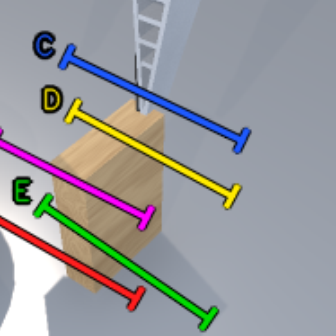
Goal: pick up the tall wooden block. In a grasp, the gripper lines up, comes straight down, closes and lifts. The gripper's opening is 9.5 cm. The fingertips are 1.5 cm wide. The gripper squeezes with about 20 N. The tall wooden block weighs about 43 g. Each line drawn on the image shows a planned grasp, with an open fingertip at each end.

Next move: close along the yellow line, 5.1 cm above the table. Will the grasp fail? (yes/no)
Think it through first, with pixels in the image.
Open fingertips: (73, 111) and (232, 196)
Way in: clear.
The fingers overlap it by 2.1 cm from their tips.
Width at the pads: 1.8 cm
Once gripped, the pads press on it head-on.
Weight: about 43 g
Center of mass: (112, 201), 2.3 cm horizontally from the middle of where it's gripped
The pads can hold that.
Answer: no
